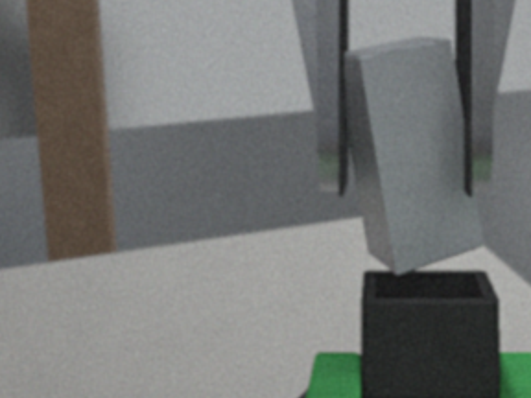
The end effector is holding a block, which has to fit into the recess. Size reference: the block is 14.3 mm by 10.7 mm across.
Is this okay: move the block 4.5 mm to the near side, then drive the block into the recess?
Not yet. Swing the block's tail end 9° right and 6° to the far side, pivoting on its tip. Turn it 23° clockwise, as seen from its tail end. Then make that move, and slide it straight in.
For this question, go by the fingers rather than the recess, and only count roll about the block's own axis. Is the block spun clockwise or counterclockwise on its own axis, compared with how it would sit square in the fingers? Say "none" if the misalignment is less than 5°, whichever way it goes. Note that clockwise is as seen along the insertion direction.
counterclockwise
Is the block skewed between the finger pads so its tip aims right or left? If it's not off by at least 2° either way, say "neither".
right
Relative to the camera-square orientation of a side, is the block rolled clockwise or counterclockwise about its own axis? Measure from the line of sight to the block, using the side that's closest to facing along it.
counterclockwise
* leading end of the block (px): (425, 251)
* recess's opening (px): (427, 285)
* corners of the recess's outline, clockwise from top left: (375, 273), (474, 273), (485, 298), (374, 298)
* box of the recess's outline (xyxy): [374, 273, 485, 298]
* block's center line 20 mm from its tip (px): (403, 122)
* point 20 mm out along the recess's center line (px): (427, 147)
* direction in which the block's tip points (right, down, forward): [0.16, 0.98, 0.09]
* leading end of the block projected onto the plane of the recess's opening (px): (425, 276)
